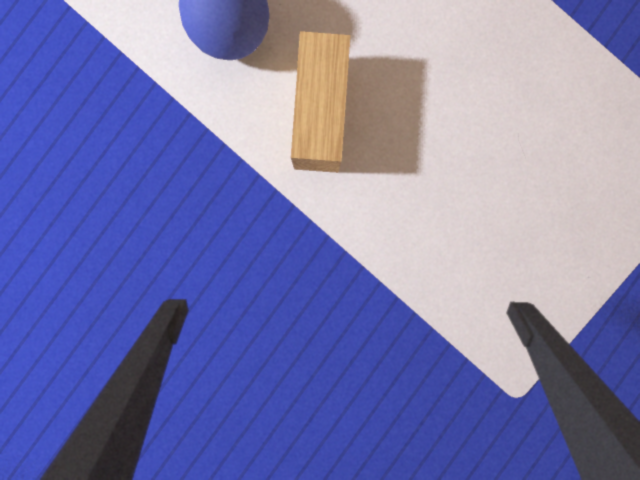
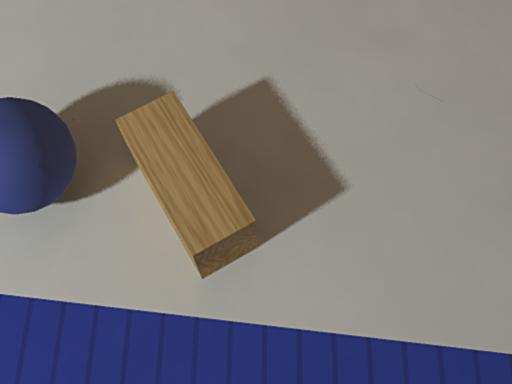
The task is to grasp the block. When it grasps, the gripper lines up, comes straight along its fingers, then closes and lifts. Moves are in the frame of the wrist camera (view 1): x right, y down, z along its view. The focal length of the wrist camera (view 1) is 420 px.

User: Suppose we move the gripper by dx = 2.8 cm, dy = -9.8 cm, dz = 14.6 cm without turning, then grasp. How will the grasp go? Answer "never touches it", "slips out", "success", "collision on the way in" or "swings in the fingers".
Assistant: collision on the way in

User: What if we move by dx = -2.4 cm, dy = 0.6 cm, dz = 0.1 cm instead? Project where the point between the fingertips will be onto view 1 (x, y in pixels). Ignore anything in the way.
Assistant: (270, 324)

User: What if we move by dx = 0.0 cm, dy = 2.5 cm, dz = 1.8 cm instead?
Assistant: (344, 369)

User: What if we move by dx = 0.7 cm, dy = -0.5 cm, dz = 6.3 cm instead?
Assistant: (354, 273)

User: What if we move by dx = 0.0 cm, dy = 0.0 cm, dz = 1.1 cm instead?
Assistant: (346, 300)
